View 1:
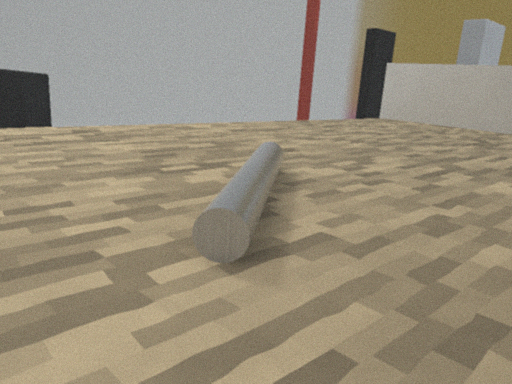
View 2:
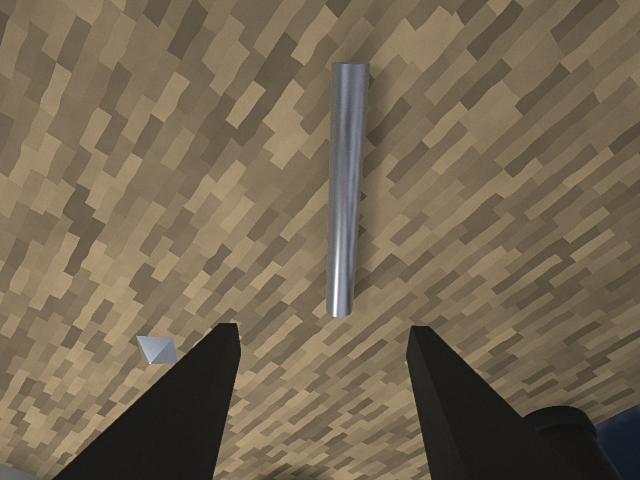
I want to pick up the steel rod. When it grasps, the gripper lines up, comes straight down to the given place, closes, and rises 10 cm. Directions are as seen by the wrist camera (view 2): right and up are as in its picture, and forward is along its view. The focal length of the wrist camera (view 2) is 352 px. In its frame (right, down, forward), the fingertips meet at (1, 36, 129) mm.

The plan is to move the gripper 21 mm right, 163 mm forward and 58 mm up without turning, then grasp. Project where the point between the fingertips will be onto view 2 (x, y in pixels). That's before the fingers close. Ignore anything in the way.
(347, 213)

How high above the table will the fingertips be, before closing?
7 mm

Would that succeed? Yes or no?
Yes

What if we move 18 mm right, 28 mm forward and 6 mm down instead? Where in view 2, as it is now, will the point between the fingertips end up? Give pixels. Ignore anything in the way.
(363, 334)

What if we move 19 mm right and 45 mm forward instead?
(360, 313)

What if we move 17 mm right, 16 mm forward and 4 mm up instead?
(363, 318)

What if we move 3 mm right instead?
(332, 338)
